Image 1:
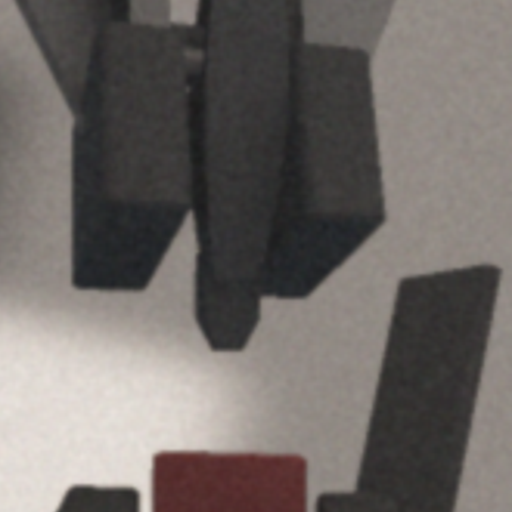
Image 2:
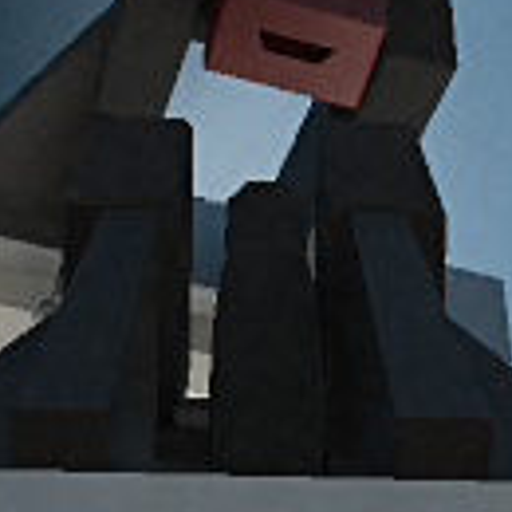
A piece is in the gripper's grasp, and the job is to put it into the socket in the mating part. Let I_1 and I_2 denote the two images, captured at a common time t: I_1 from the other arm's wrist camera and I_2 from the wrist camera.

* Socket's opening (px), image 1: [229, 453]
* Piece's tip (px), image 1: [228, 351]
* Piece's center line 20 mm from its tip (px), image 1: [234, 172]
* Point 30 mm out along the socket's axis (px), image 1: [235, 207]
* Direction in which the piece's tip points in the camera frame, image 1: [-0.03, 1.00, -0.02]
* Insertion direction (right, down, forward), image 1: [-0.03, 1.00, -0.08]
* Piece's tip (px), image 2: [265, 184]
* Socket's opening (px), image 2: [294, 48]
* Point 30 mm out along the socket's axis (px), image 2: [306, 213]
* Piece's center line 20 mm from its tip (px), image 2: [265, 326]
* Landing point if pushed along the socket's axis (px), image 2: [264, 124]
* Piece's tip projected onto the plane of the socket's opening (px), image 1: [225, 456]
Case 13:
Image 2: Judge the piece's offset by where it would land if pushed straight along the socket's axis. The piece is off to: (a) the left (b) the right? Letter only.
a
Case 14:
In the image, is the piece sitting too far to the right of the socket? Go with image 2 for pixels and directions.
No
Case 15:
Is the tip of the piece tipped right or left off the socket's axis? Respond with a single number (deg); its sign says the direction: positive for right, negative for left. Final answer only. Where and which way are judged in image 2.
0.7
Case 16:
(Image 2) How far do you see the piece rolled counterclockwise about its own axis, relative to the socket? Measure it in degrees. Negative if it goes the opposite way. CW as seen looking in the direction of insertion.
15.8
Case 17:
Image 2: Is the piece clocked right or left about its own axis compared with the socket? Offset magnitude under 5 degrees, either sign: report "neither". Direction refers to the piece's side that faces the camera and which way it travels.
Left
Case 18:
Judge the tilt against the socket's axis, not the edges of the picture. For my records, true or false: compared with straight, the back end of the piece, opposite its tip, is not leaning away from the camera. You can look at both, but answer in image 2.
False
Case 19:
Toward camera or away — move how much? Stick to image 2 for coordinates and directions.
9.3 mm toward the camera.
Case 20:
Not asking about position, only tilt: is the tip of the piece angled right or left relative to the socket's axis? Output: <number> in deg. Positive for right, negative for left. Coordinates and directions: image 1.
-0.5
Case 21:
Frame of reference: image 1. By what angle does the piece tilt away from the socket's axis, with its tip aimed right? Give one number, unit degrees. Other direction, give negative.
-0.5
